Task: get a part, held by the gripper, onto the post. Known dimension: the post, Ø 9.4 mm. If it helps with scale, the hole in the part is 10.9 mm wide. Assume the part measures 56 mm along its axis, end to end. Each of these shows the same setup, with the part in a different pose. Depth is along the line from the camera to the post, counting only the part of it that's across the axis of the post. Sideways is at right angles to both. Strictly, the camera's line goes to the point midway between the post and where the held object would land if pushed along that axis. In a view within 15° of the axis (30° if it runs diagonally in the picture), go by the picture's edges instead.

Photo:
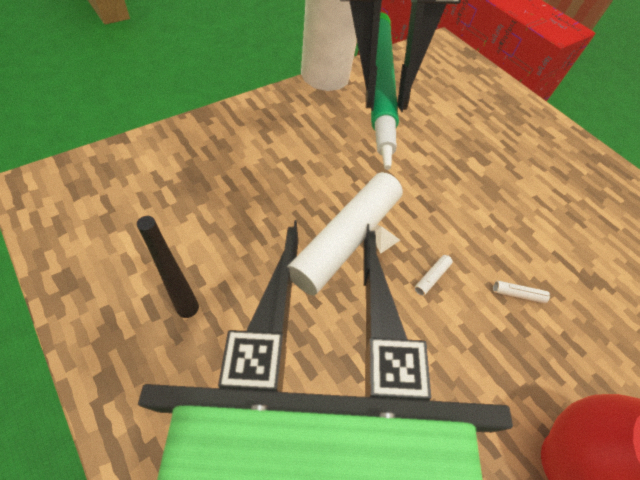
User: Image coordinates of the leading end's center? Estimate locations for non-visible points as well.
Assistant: x=388, y=186
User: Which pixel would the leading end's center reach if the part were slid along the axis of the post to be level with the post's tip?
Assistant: x=386, y=167

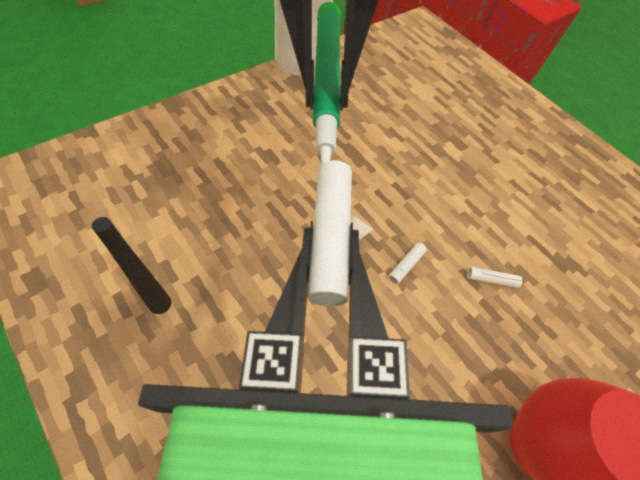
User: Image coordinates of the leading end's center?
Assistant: x=335, y=171
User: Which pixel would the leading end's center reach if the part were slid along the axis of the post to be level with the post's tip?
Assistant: x=335, y=168

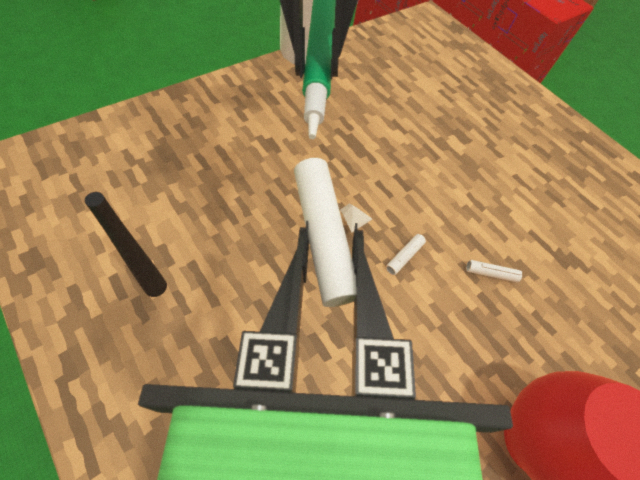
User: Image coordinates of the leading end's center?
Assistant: x=310, y=168
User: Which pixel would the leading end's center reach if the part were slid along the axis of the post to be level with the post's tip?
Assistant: x=312, y=145

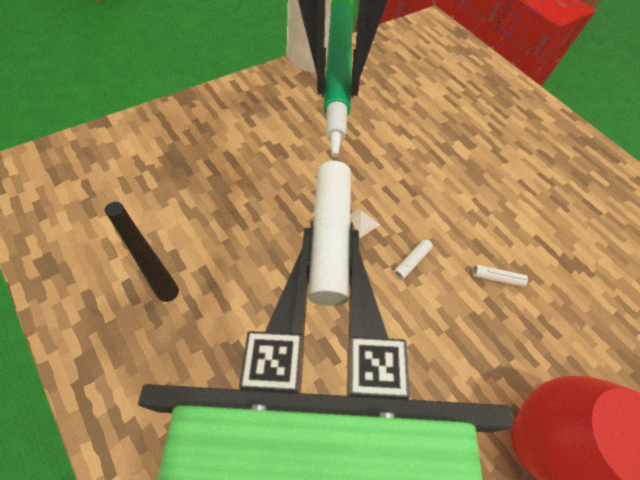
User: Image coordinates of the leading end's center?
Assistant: x=334, y=171
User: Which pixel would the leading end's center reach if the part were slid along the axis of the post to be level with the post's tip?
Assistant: x=334, y=154

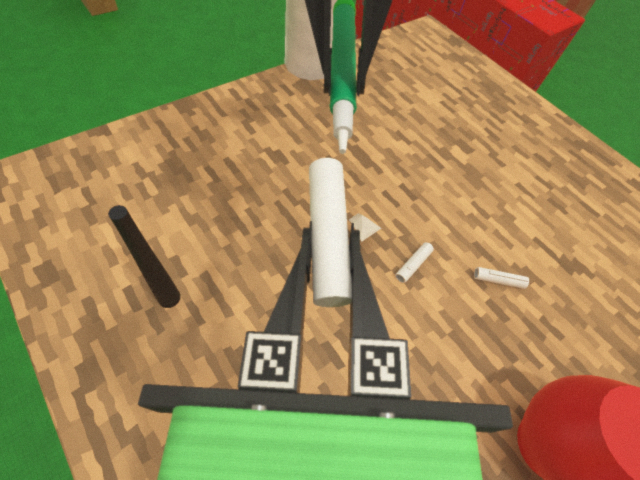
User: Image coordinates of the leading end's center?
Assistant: x=325, y=167
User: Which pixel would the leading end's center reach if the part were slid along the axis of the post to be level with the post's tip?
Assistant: x=326, y=146

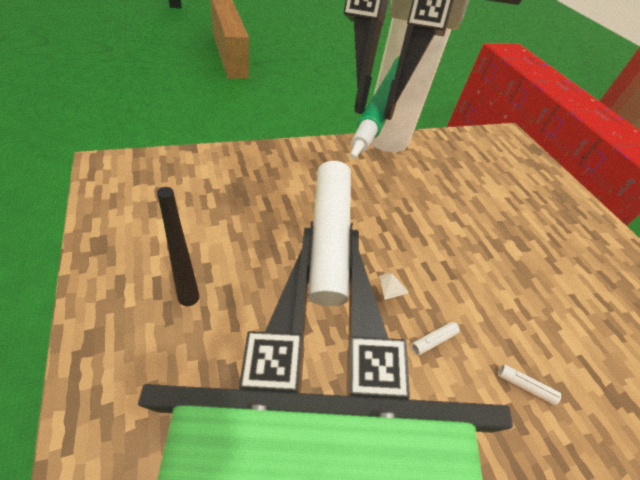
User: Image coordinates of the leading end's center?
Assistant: x=334, y=171
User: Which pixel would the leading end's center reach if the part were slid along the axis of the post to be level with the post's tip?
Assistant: x=350, y=144

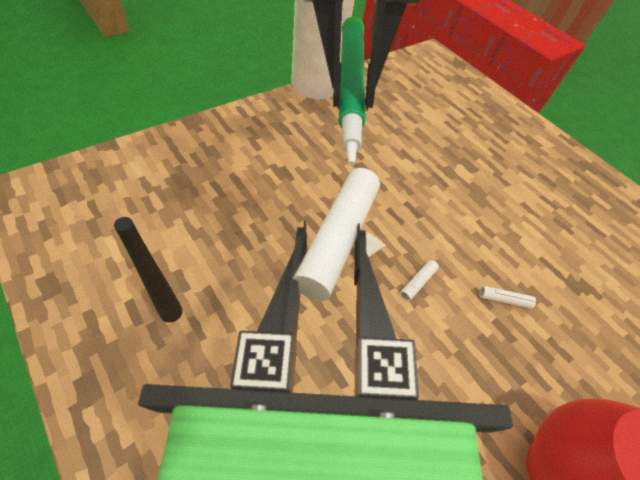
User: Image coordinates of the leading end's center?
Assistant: x=364, y=180
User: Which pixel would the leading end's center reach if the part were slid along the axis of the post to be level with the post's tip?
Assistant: x=363, y=165

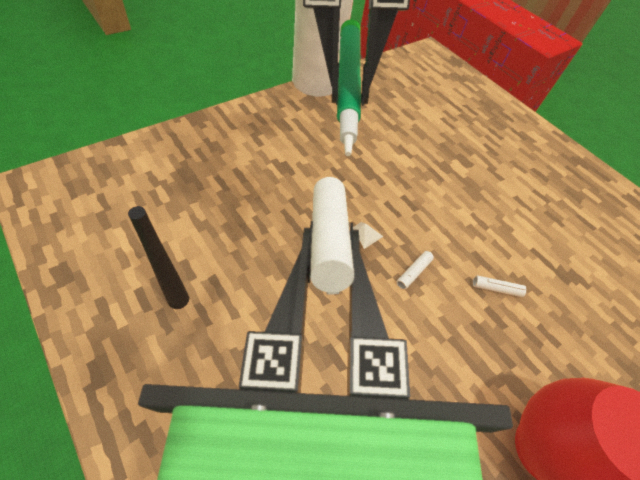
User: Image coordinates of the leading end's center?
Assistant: x=329, y=191
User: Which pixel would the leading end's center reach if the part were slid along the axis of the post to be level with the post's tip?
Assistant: x=331, y=150
